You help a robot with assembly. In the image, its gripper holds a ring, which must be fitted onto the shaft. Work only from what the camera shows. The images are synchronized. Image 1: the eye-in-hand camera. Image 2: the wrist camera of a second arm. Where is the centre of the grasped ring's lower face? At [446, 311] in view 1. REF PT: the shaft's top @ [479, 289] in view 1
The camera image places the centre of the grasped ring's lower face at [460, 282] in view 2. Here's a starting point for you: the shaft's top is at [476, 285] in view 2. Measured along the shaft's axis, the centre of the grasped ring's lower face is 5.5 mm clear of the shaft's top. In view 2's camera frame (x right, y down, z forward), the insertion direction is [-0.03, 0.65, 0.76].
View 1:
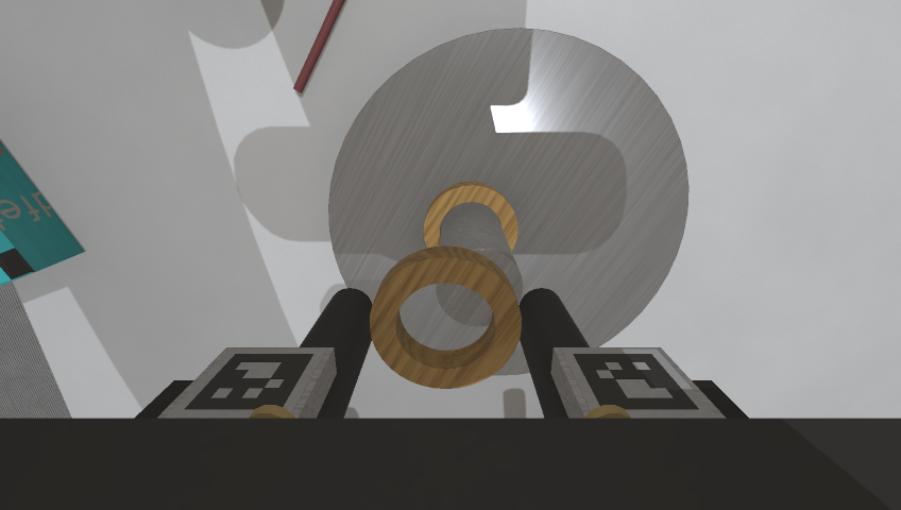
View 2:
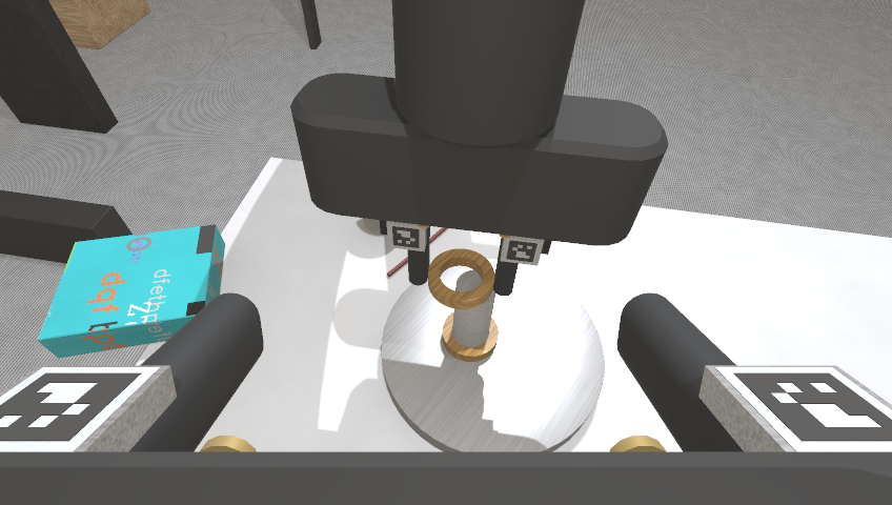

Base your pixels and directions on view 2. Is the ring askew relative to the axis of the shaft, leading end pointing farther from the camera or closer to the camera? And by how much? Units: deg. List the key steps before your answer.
If it were straight, the ring would be seen about 37° from end-on
It's seen about 37° from end-on
Its back end leans 37 - 37 = 0°
Answer: 0 deg

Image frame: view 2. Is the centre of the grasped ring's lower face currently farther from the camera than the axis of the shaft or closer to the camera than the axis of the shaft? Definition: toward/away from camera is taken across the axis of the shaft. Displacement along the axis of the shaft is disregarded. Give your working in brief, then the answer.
View 2: leading end at [460, 282], shaft at [476, 285]
View 1: leading end at [446, 311], shaft at [479, 289]
Let g be the gap along the axis, d the offset away from view 2's camera, and s the offset to the right in view 2
s ≈ -8.4 mm
In view 2 it looks 0.7 mm out along the axis: 0.6 g + 0.8 d + 0.02 s = 0.7
In view 1 it looks 4.1 mm out along the axis: 0.46 g - 0.88 d + 0.13 s = 4.1
Solving: g = 5.5 mm, d = -3.0 mm
Answer: closer
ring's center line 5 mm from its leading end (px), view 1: [445, 322]
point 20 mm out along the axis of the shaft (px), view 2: [479, 261]
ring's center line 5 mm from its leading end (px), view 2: [461, 276]
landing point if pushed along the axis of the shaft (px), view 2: [460, 288]
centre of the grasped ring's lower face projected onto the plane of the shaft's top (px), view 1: [446, 300]

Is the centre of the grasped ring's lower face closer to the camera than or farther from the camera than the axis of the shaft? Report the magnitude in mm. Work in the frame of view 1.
farther, 2.6 mm
